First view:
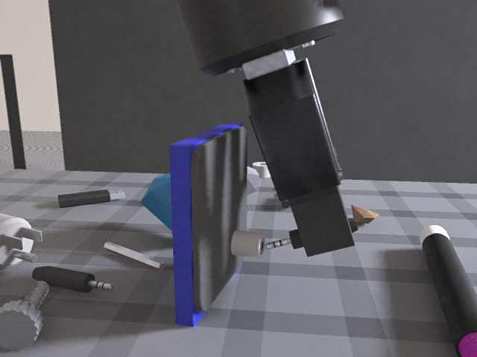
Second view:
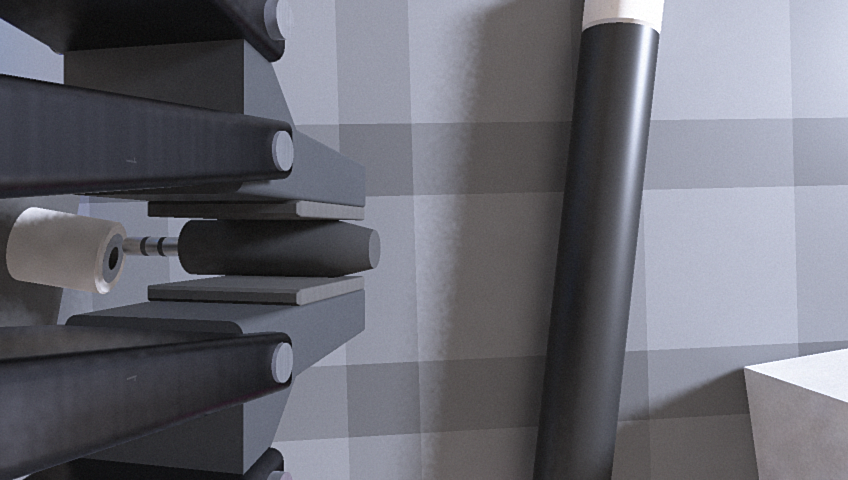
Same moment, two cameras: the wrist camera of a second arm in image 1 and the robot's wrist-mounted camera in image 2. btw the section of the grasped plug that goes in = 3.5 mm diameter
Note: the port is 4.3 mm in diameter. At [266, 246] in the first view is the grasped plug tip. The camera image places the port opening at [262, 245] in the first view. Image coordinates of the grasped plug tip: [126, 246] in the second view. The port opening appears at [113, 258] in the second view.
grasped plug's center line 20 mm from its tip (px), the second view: [224, 247]
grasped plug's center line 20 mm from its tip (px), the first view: [302, 237]

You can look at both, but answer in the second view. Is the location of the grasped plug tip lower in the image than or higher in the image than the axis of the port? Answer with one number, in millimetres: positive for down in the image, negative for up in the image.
-3

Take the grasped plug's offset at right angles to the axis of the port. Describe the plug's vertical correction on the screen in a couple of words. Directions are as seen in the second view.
Move it down

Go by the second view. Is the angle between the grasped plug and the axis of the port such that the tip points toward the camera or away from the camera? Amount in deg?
19.8° away
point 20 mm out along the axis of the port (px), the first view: [300, 251]
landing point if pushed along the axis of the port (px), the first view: [263, 246]
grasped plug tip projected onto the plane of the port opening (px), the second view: [118, 244]

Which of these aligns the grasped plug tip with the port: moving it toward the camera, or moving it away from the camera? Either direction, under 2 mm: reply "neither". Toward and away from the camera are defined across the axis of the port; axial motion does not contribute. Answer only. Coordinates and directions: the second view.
neither

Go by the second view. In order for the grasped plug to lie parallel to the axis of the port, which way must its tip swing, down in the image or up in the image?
up
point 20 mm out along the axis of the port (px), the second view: [224, 277]
